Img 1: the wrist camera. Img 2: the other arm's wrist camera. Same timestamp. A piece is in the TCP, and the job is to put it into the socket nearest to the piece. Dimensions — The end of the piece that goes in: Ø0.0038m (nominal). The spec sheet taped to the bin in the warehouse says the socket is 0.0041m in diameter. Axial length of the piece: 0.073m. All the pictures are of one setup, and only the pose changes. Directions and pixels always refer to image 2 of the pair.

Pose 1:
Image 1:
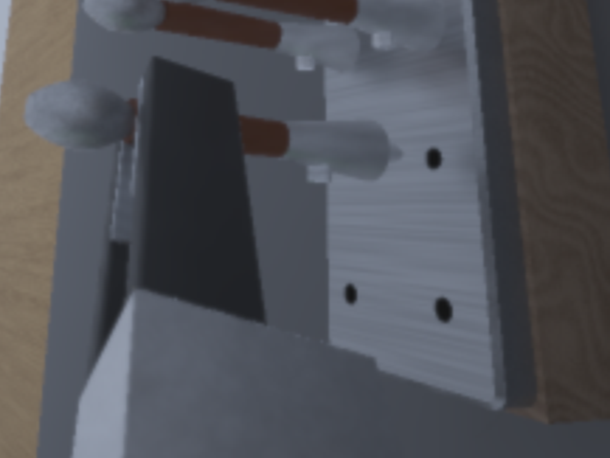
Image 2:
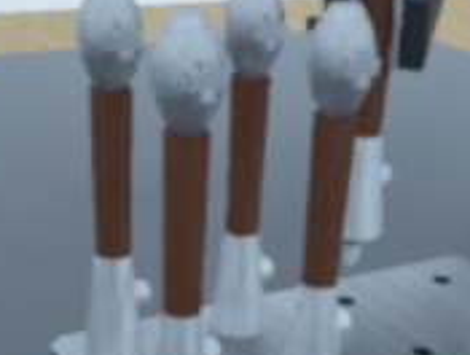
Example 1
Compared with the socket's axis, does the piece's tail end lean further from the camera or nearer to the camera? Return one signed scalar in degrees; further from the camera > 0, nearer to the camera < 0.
0

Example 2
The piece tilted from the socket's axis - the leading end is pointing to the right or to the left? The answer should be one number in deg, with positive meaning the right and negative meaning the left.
0
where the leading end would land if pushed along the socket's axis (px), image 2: [345, 301]
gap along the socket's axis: 8.5 mm

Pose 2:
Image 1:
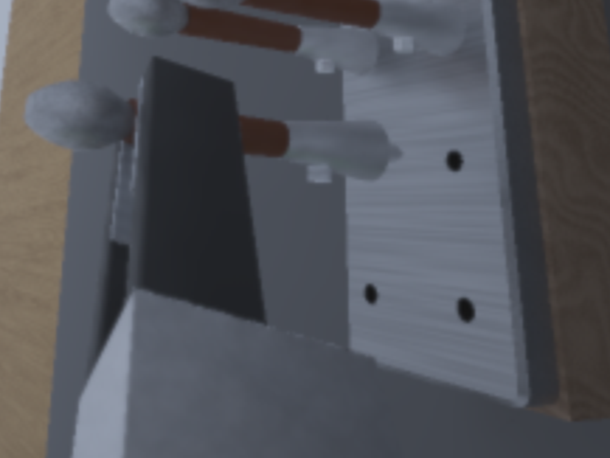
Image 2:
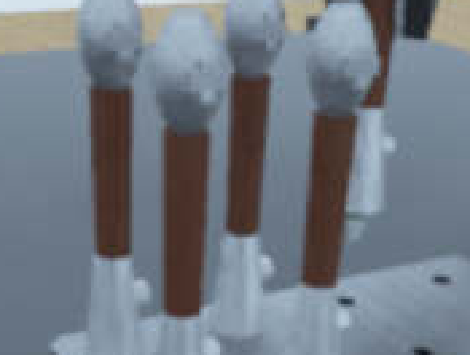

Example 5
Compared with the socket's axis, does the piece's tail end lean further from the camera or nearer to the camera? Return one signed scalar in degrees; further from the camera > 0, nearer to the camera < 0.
0

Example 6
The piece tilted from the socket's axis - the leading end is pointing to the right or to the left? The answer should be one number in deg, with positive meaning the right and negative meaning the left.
0
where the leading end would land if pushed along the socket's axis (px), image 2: [345, 301]
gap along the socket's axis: 14.1 mm

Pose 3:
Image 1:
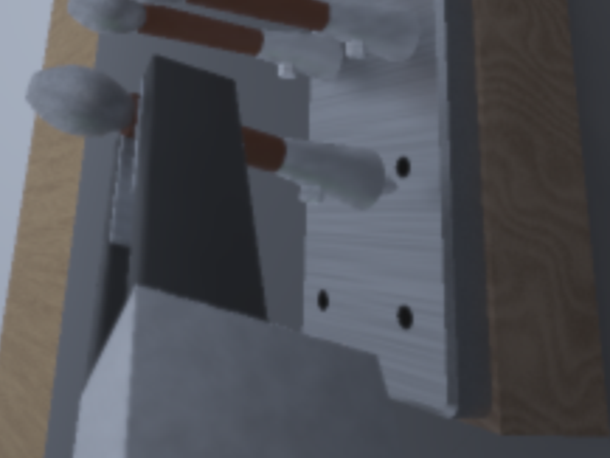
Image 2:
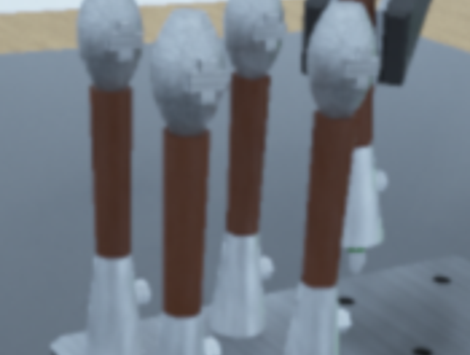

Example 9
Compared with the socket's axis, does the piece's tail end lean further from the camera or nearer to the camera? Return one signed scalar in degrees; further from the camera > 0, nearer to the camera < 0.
0

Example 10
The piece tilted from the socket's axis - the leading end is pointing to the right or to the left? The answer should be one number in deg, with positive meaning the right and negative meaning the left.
6
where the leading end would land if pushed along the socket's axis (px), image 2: [353, 291]
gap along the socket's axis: 4.8 mm

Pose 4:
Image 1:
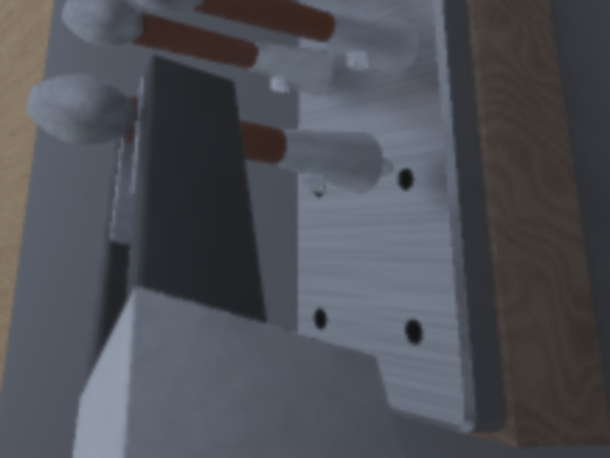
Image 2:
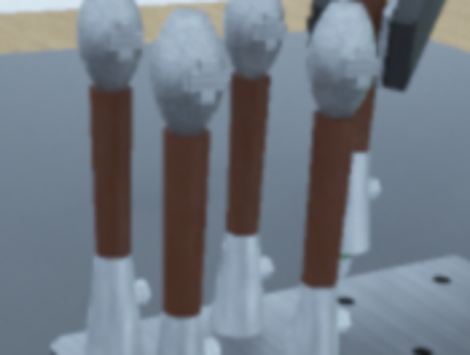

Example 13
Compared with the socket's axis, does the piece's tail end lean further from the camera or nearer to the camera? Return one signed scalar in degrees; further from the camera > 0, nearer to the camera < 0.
0

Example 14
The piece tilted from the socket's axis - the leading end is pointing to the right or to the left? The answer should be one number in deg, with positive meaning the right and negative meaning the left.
0
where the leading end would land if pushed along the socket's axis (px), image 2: [336, 299]
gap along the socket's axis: 5.2 mm
